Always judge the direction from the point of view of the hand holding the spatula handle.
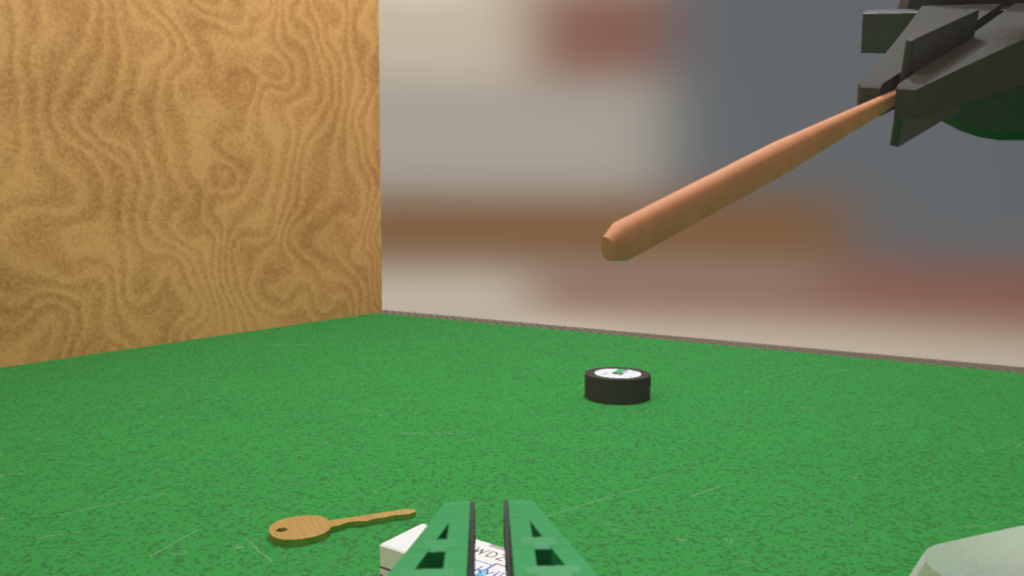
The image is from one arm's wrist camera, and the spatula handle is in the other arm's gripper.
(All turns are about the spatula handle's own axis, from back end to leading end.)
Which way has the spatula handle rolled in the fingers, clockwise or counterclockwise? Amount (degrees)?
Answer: counterclockwise, 5°
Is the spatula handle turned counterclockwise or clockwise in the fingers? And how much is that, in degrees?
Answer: counterclockwise, 5°
